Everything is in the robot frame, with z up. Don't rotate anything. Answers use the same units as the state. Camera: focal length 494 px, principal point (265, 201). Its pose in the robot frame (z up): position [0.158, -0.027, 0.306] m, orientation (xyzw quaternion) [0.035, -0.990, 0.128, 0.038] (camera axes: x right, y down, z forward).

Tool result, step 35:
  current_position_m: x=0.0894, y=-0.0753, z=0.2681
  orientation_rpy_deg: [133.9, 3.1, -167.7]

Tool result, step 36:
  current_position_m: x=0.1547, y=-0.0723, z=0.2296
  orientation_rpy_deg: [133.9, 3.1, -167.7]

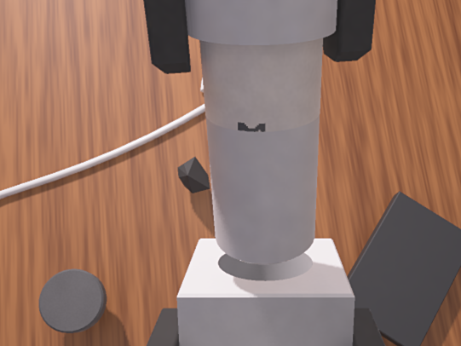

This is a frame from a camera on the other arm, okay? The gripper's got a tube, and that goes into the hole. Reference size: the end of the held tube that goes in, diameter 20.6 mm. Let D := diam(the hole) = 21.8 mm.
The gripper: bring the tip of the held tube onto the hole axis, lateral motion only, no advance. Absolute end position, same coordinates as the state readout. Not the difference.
x=0.1543, y=-0.0765, z=0.2223
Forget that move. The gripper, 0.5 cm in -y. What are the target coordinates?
x=0.1547, y=-0.0773, z=0.2296
